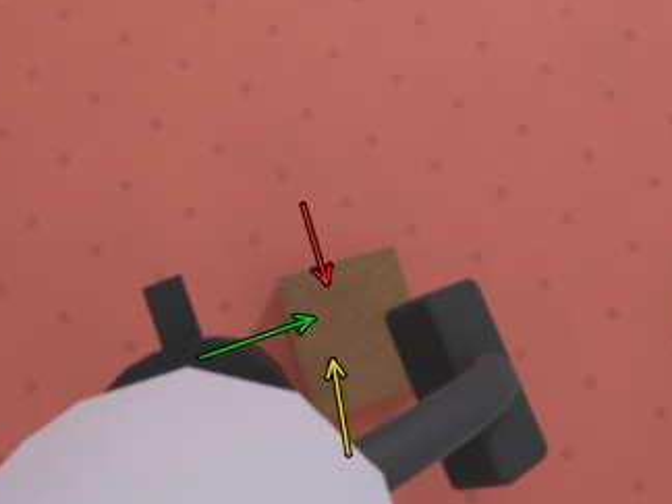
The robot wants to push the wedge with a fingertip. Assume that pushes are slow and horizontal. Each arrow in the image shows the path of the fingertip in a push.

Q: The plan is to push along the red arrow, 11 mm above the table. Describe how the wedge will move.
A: It slides along with almost no turn.
